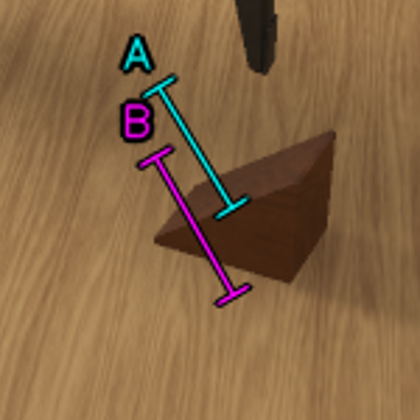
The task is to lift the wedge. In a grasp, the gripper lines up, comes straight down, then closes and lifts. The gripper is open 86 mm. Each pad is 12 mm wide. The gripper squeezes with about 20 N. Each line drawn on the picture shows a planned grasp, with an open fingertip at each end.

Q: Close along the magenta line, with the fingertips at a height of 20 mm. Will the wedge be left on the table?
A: Yes
